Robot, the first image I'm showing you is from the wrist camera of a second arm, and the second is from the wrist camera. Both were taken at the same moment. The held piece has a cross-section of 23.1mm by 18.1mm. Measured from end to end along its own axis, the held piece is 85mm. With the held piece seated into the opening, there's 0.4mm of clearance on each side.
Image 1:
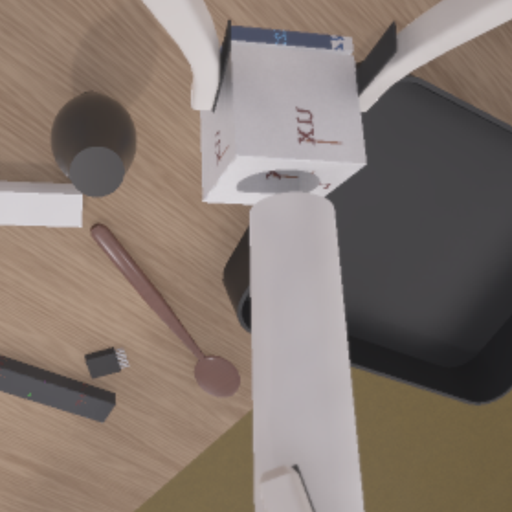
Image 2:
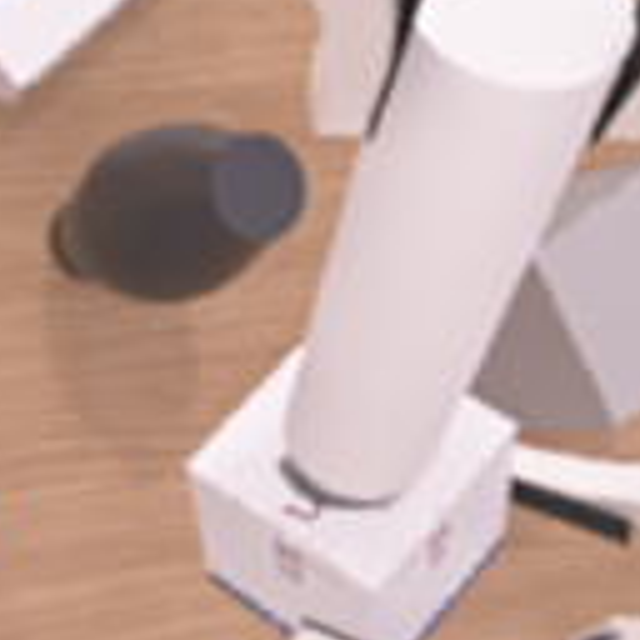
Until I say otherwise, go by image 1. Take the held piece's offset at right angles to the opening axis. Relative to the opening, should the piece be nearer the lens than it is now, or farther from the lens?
Farther

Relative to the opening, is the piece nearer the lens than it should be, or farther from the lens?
Nearer

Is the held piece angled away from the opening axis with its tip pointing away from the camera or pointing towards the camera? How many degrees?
Away, 11.9°

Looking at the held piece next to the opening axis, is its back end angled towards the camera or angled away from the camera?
Towards

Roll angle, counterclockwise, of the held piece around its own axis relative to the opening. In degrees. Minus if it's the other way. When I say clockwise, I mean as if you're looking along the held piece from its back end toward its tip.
-17.8

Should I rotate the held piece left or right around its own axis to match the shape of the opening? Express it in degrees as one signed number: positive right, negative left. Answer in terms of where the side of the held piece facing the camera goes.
-17.8
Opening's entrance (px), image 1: [277, 185]
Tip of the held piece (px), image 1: [291, 213]
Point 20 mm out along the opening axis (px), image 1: [282, 252]
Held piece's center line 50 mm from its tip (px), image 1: [301, 395]
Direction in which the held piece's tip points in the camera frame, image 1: [0.07, -0.88, 0.47]
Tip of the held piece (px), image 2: [359, 429]
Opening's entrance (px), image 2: [350, 443]
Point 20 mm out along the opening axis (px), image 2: [347, 368]
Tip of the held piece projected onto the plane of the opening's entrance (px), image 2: [360, 464]
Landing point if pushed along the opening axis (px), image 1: [288, 181]

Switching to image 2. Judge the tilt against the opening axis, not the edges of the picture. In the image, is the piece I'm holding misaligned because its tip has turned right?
No

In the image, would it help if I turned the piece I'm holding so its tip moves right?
Yes
